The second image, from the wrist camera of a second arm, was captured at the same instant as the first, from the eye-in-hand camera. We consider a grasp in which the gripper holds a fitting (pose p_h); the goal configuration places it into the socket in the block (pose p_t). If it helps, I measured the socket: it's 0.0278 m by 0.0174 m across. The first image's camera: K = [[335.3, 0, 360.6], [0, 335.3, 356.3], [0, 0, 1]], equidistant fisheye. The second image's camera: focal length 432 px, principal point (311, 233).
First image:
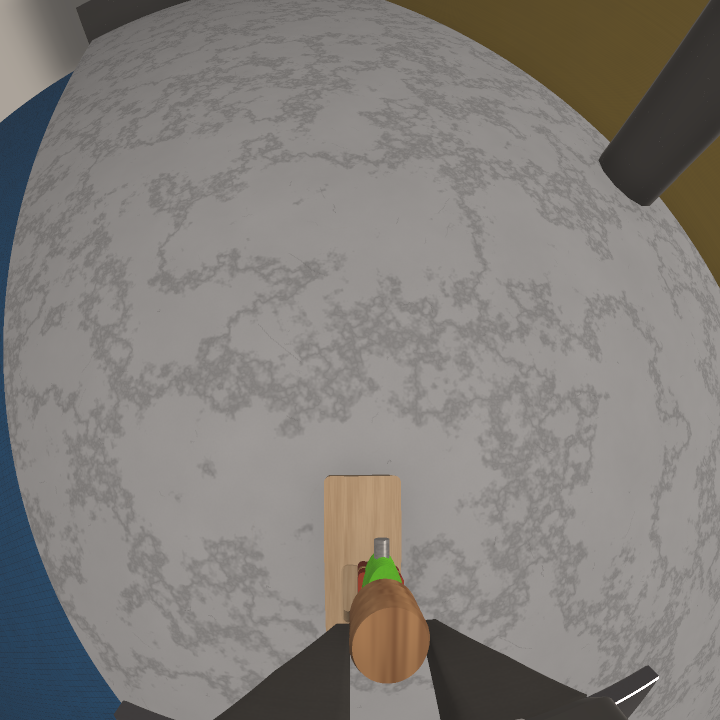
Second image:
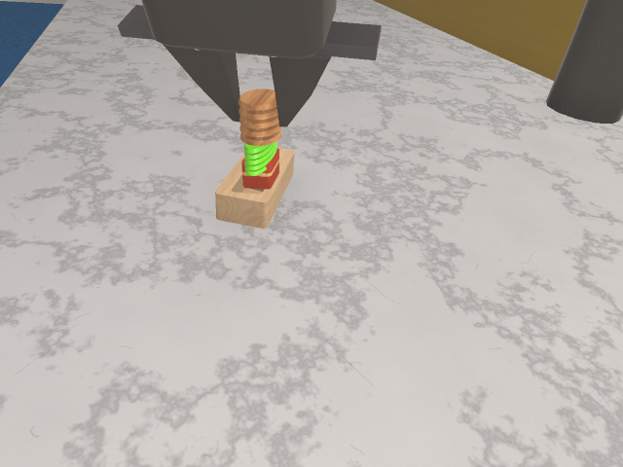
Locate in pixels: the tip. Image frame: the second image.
(262, 179)

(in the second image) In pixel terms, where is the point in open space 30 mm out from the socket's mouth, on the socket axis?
(252, 134)

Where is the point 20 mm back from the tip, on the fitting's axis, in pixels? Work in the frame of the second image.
(261, 148)

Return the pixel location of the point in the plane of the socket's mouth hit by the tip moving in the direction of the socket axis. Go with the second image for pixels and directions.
(262, 181)

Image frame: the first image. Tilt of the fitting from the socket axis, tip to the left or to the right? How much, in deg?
3° right

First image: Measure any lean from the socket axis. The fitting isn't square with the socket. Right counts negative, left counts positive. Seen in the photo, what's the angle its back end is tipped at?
3°

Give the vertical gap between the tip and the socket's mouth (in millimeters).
1

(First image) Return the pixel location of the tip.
(378, 589)

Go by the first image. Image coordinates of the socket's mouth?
(364, 595)

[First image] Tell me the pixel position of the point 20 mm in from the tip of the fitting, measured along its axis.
(381, 608)

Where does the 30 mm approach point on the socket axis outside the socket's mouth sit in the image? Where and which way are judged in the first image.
(372, 626)

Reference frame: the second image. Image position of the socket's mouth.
(251, 181)

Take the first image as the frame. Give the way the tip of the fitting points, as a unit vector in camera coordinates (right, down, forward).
[-0.02, 0.31, 0.95]

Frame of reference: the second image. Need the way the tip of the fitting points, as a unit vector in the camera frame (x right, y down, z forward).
[-0.05, 0.81, 0.58]

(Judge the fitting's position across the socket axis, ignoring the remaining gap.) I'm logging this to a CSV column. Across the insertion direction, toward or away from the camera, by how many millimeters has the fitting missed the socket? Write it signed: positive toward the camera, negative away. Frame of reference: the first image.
2

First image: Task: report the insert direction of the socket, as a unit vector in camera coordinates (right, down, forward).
[-0.08, 0.31, 0.95]

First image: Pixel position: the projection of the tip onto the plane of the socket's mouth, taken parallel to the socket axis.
(377, 588)

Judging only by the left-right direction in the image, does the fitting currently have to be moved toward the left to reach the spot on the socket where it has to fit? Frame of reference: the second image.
Yes
